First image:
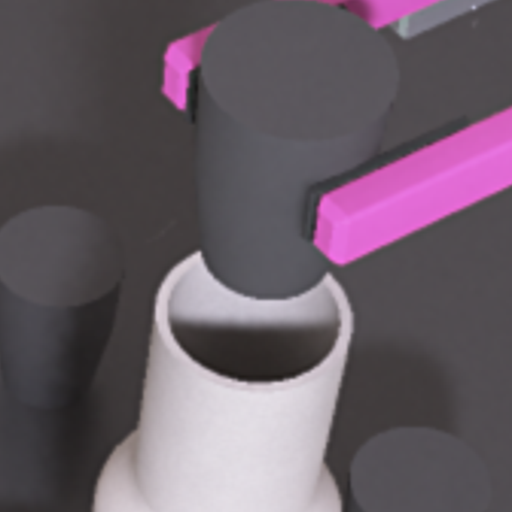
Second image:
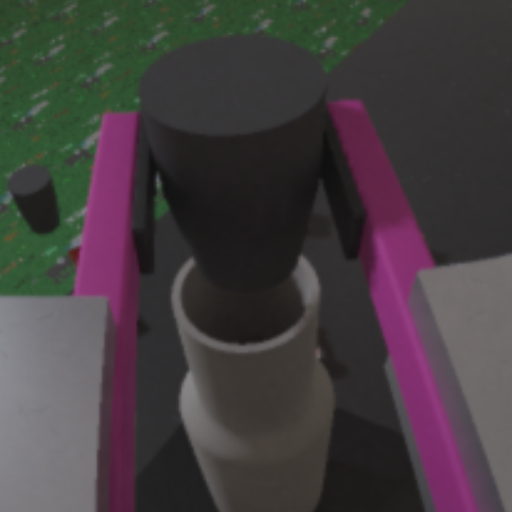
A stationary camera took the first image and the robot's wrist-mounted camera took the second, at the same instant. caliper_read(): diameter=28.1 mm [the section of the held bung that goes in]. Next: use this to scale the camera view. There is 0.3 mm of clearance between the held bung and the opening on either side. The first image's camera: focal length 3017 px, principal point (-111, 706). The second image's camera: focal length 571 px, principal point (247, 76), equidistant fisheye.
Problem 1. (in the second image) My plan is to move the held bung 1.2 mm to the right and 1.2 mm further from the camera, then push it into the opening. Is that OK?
Not yet. That move goes the wrong way. Shift the held bung 1.2 mm to the left and 1.2 mm further from the camera. Then guide it straight in.
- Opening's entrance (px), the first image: (253, 316)
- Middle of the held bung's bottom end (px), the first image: (265, 250)
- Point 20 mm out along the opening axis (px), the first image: (268, 234)
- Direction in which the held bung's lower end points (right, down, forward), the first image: [-0.02, 0.55, 0.84]
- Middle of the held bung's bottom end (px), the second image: (247, 252)
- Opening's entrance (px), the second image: (245, 290)
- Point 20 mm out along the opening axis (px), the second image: (238, 228)
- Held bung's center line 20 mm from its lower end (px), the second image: (240, 178)
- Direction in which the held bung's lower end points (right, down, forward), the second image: [0.06, 0.86, 0.51]
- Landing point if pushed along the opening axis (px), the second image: (251, 294)
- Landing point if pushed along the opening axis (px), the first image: (255, 308)
